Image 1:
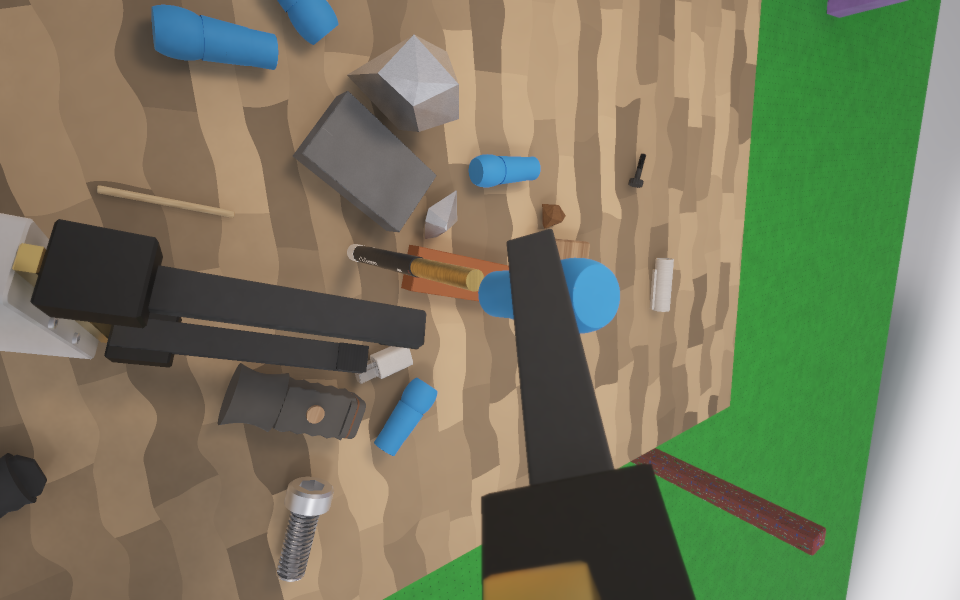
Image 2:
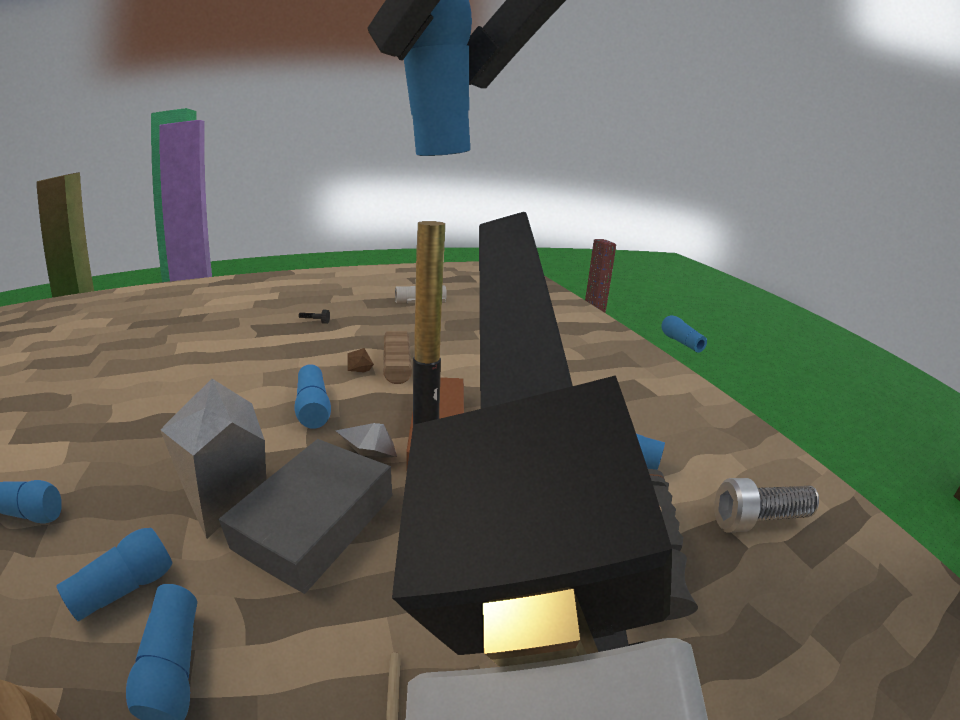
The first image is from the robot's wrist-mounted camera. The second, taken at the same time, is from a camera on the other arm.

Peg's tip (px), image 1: (475, 280)
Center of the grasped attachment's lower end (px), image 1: (497, 294)
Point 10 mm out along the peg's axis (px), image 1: (488, 283)
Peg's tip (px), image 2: (431, 223)
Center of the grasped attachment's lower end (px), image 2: (443, 152)
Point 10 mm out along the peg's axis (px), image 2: (432, 196)
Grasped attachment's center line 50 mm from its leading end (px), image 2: (433, 12)
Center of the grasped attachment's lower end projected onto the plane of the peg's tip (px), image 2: (439, 226)
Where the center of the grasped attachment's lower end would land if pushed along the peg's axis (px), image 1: (462, 285)
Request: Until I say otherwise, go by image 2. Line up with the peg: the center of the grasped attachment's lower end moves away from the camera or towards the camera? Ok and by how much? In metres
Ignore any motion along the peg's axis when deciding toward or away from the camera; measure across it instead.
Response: Away, 0.007 m
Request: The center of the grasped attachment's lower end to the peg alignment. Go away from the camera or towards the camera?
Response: Away
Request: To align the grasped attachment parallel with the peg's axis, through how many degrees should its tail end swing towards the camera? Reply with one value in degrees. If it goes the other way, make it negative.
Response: -6.0
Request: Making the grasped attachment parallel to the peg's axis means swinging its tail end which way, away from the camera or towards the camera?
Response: Away
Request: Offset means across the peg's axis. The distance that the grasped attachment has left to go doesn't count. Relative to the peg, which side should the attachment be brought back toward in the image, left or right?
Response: Left
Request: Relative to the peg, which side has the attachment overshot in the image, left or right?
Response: Right
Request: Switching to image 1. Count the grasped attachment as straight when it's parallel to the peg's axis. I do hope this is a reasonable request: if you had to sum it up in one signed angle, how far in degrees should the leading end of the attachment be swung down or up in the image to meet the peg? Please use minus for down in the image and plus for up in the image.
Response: +7.0°
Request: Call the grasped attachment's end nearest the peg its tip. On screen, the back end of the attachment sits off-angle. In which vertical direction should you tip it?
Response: Down
